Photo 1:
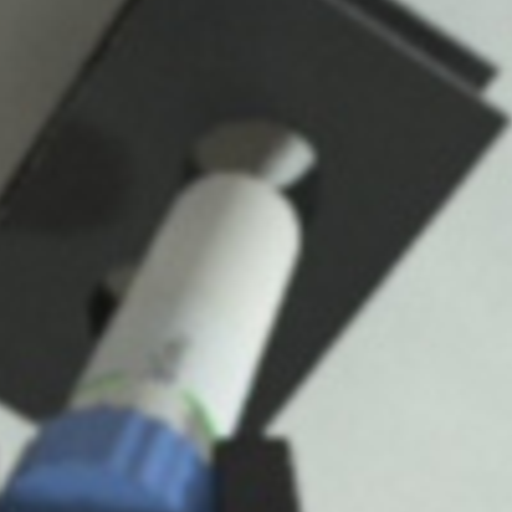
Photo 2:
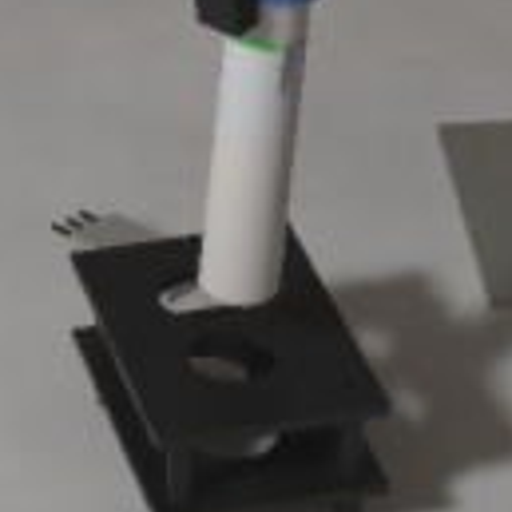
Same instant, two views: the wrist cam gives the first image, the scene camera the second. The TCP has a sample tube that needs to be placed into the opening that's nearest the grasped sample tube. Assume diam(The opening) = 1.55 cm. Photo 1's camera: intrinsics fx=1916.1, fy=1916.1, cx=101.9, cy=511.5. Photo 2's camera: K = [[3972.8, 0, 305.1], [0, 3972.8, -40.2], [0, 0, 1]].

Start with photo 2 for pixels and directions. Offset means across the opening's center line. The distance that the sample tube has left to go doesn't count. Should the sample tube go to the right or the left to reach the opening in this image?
The left

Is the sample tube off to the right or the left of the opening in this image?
The right

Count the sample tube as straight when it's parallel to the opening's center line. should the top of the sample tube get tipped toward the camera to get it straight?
yes

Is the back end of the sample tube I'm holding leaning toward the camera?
No.

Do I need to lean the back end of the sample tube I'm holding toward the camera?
Yes.

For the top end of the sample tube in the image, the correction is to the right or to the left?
left

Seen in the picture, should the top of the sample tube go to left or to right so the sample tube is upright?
left

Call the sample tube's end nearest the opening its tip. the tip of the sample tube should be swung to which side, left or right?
right

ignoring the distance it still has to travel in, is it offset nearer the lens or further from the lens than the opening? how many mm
further from the lens, 1 mm

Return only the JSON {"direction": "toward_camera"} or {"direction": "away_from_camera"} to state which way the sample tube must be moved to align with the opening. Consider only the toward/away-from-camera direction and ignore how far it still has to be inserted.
{"direction": "toward_camera"}

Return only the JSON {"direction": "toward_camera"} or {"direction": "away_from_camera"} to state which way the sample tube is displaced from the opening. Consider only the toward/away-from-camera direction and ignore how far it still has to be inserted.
{"direction": "away_from_camera"}
